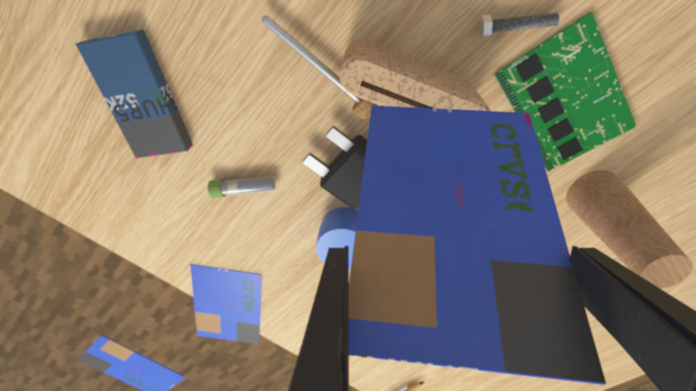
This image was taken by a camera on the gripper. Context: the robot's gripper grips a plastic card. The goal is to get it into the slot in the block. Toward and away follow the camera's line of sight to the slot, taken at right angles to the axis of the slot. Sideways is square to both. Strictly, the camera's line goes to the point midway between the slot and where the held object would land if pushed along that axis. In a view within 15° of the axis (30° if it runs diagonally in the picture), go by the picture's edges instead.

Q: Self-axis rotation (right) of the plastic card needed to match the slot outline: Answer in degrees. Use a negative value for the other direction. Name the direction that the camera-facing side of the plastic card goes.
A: 20

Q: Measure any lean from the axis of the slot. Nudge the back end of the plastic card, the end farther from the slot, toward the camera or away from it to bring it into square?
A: Toward the camera

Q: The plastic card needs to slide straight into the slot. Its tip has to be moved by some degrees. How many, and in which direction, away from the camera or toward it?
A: 14 degrees, away from the camera.

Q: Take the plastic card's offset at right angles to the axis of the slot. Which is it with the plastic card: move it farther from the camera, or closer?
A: Move it farther from the camera, 8.3 mm.

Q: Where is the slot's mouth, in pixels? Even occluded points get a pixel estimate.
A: x=418, y=104

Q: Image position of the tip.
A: x=448, y=109

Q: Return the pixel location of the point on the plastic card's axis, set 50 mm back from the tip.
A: x=457, y=227

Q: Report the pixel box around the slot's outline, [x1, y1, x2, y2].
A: [359, 80, 474, 128]

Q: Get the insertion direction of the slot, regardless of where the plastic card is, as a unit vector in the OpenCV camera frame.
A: [0.05, -0.54, 0.84]

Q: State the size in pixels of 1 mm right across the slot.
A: 2.3

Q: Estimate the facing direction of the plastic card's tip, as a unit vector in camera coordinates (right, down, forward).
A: [0.12, -0.77, 0.63]

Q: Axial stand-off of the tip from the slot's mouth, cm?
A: 3.82 cm

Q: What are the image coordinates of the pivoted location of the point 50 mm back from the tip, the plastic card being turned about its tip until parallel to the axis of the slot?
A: x=484, y=183

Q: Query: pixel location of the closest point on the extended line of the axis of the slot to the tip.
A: x=429, y=140

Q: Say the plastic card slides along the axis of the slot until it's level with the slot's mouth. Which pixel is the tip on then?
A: x=433, y=78
